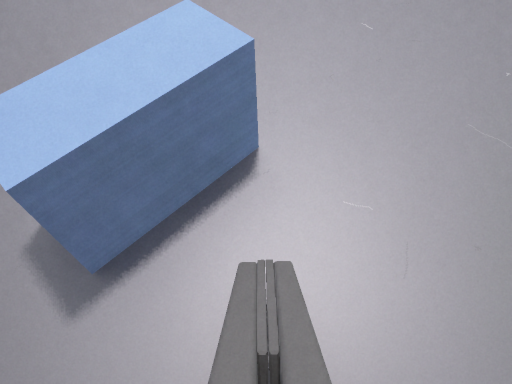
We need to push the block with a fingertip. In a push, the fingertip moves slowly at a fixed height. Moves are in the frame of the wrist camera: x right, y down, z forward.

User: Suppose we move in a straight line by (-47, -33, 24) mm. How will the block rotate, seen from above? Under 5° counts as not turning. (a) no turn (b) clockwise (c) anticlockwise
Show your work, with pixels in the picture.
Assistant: The push goes from (265, 277) to (127, 167).
In the picture, it goes mostly left.
The center of mass is at (139, 135). Projected to the push's height, it's at (149, 157).
The push's line passes below the center of mass.
Pushing left, below the center of mass, turns it clockwise.
Answer: b
